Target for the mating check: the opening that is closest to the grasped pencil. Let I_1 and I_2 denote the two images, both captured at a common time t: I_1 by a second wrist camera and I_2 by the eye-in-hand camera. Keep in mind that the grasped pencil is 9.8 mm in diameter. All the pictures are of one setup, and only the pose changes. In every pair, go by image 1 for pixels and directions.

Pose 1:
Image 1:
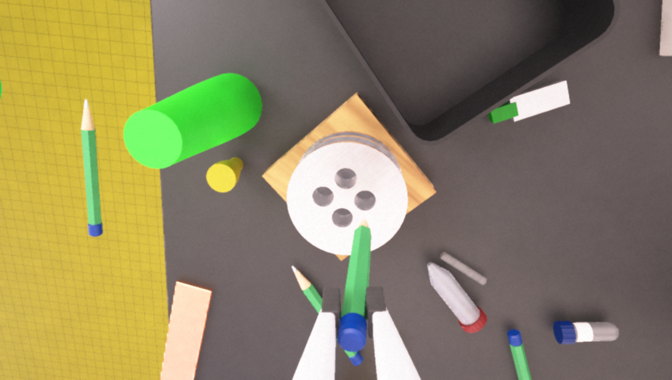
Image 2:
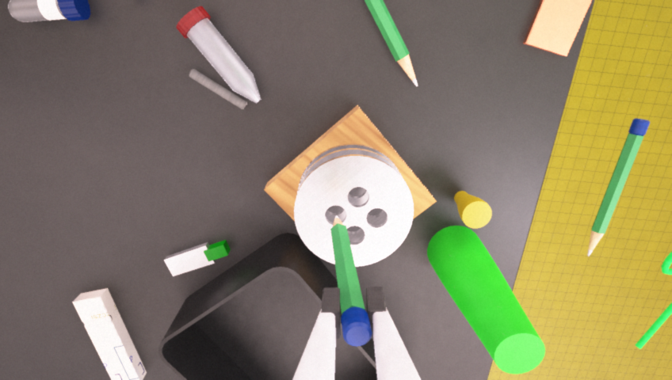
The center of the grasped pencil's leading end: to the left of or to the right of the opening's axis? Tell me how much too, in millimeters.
0.3 mm left
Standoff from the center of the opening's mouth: 14.0 mm

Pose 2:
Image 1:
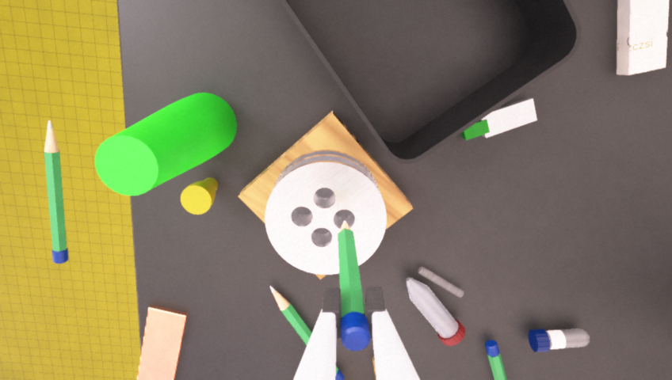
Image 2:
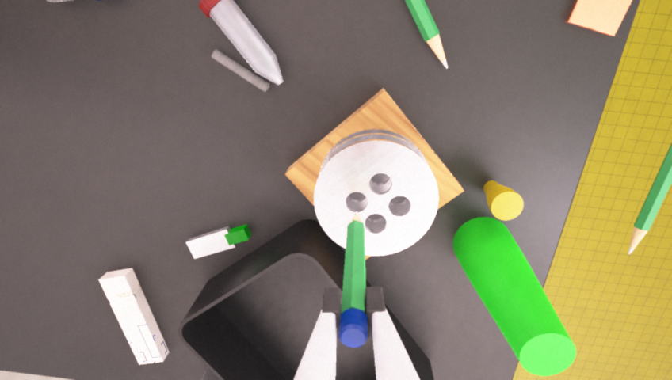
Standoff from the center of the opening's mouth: 9.1 mm
